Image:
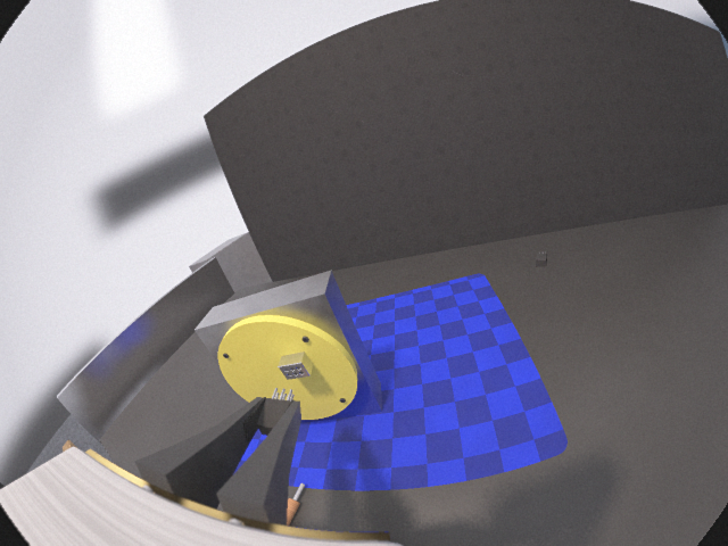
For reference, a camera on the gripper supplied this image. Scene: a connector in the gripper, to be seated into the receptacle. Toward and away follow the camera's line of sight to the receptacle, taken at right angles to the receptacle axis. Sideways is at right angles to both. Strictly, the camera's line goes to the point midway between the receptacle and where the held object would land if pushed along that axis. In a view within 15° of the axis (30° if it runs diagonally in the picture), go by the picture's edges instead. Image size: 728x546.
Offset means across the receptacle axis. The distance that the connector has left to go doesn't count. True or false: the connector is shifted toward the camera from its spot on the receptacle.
True

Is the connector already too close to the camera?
Yes

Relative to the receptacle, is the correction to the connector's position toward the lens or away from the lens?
Away from the lens

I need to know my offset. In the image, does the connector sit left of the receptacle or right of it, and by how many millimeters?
Left of it, 2.3 mm

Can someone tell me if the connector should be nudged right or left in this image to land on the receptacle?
It should be nudged right.

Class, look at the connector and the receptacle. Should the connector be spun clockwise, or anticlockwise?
anticlockwise

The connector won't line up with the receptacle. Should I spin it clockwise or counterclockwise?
Spin it 18° counterclockwise.

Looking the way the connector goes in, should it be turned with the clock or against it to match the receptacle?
Against it
